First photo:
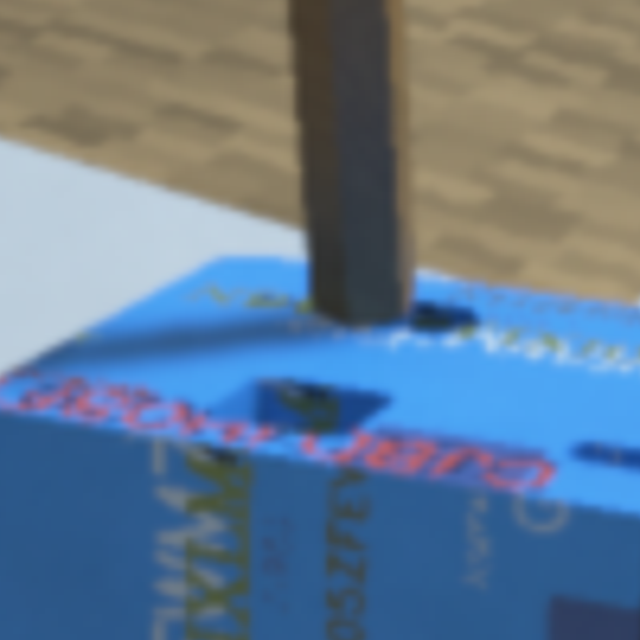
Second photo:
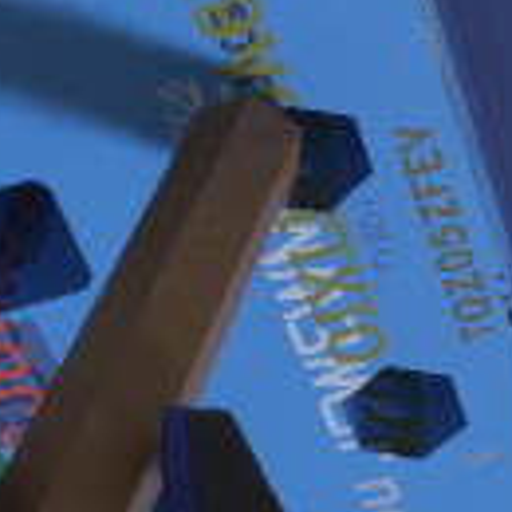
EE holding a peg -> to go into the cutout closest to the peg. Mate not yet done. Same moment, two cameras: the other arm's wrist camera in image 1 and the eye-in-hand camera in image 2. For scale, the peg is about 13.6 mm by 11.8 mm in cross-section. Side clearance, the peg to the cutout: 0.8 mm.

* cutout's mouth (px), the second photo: (308,161)

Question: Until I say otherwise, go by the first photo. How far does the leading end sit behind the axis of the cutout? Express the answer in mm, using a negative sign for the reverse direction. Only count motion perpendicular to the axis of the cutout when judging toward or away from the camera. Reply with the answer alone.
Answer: -2.5
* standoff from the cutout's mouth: 1.8 mm

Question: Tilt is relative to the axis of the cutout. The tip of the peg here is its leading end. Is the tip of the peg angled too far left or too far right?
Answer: Too far right

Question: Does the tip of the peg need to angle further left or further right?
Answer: Further left
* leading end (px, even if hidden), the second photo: (250,137)
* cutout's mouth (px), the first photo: (424,316)

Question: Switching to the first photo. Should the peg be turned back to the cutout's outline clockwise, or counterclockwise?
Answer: counterclockwise

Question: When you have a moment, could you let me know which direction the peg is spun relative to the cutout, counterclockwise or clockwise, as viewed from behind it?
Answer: Clockwise
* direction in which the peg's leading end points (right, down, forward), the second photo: [0.36, -0.65, 0.67]
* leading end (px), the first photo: (364,306)
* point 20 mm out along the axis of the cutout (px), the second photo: (310,255)
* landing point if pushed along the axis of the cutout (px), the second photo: (250,130)
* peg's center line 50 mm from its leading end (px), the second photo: (98,449)
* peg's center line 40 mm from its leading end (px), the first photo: (346,8)

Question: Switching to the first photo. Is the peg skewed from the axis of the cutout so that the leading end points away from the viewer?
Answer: yes

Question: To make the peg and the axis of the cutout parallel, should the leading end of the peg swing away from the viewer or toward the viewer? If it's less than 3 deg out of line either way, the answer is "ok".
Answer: toward
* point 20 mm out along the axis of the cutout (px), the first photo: (430,159)
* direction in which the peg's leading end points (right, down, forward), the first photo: [0.00, 0.82, 0.57]
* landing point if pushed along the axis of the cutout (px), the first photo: (363,320)

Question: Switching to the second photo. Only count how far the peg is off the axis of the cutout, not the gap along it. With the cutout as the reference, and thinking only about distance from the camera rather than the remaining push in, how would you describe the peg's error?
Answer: Closer to the camera than the target

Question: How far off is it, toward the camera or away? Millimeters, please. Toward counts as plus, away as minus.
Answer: +4.1 mm

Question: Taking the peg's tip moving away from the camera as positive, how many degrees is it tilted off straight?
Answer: -7.0°
